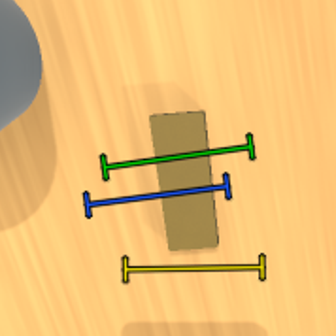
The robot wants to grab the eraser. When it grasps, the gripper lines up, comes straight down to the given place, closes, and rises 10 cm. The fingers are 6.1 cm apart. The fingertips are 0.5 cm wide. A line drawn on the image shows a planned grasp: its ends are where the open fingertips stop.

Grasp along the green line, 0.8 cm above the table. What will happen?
It's held firmly, and lifts cleanly.
